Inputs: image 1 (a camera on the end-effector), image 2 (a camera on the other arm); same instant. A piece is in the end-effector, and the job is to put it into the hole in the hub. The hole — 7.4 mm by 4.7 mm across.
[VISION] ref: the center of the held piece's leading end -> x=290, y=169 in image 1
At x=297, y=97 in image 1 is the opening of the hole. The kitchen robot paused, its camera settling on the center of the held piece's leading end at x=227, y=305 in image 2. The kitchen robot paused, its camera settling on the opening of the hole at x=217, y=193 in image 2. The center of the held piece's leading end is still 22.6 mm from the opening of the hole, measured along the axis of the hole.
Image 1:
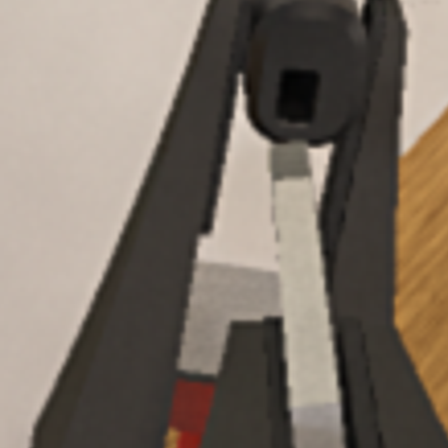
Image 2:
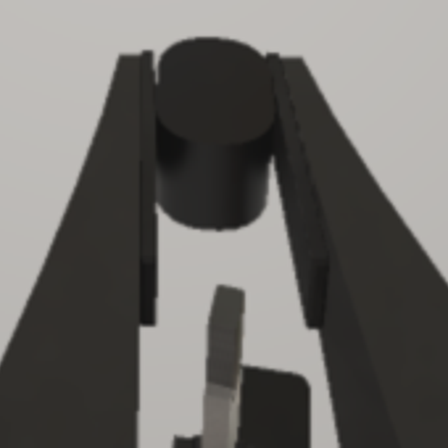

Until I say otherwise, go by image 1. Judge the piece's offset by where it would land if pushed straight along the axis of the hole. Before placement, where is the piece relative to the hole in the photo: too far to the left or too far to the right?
It's too far to the left.
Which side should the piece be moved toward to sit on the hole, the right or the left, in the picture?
right
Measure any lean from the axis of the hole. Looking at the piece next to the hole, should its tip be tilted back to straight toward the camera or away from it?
Its tip should be tilted back away from the camera.
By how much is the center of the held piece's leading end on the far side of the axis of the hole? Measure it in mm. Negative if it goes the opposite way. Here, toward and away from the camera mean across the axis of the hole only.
-1.4
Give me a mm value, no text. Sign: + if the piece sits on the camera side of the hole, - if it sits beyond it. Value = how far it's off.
1.4
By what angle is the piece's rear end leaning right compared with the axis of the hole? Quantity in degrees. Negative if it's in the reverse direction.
-1
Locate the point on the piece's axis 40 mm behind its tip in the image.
x=314, y=396
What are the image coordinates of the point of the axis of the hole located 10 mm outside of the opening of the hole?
x=302, y=130
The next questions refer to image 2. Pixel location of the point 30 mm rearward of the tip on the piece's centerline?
x=220, y=446
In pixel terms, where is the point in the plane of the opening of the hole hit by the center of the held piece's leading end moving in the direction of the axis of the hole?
x=234, y=188
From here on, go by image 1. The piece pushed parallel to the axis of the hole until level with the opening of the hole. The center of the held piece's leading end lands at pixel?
x=280, y=89
